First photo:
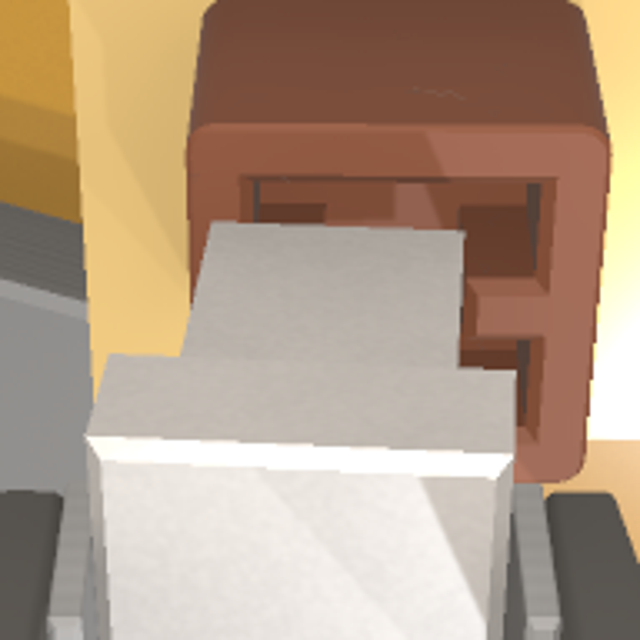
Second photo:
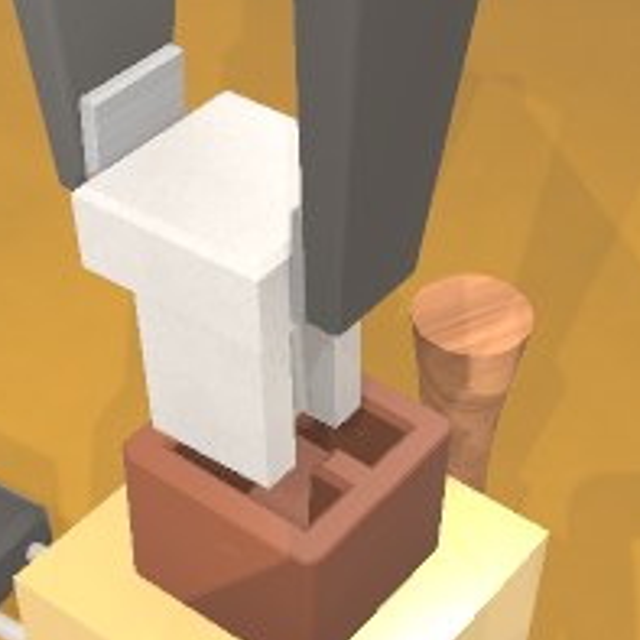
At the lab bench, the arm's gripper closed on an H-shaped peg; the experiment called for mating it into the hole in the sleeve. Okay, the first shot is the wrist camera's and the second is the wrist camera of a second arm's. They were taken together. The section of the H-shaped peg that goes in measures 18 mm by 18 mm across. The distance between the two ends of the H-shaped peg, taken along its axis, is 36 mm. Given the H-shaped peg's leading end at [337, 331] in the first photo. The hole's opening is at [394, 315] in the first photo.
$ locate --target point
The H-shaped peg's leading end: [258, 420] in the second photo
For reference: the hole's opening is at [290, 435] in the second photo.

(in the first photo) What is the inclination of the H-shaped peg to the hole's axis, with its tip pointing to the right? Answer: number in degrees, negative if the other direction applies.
+3.7
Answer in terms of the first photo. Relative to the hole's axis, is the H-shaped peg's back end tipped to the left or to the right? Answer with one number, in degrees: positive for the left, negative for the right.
+3.7
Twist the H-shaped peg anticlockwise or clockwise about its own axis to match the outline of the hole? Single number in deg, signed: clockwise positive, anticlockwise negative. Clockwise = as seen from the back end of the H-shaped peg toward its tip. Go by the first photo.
0.0
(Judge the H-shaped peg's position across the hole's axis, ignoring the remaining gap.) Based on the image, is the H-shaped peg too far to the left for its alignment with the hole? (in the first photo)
Yes
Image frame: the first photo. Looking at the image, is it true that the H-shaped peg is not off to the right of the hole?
Yes
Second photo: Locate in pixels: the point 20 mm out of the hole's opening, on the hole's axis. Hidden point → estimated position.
[291, 310]
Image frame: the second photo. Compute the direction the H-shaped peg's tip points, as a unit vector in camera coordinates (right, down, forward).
[-0.02, 0.69, 0.72]
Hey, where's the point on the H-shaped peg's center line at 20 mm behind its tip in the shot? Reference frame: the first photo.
[316, 483]
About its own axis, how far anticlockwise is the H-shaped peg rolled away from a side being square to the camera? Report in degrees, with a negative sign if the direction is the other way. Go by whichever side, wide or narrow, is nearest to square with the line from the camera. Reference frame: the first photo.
+6.1
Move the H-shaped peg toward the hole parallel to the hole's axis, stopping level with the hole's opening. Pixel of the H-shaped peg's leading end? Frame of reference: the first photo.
[337, 326]
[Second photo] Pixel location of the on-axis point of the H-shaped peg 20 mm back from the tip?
[248, 290]
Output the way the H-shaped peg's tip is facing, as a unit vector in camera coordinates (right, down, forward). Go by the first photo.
[0.08, -0.60, 0.79]
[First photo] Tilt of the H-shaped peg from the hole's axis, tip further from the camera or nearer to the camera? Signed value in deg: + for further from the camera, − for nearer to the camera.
+0.2
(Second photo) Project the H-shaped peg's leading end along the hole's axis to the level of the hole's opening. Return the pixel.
[258, 424]
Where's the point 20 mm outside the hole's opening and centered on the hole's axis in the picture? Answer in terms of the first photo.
[398, 466]
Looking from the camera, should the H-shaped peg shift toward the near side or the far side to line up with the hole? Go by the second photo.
Near side
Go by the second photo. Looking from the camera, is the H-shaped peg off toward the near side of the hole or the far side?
Far side
